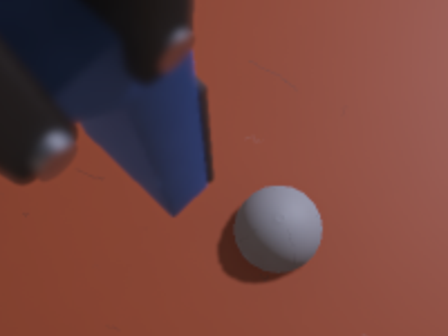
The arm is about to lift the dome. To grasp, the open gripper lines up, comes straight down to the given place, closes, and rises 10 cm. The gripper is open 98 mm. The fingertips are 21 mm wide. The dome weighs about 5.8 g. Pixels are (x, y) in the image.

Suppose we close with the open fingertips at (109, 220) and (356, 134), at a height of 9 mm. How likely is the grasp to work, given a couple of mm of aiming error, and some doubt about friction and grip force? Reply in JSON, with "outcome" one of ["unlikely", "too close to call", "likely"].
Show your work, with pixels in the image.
Way in: clear.
The fingers overlap it by 2 mm from their tips.
They only catch its edge, so the first finger pushes it aside.
Answer: {"outcome": "unlikely"}
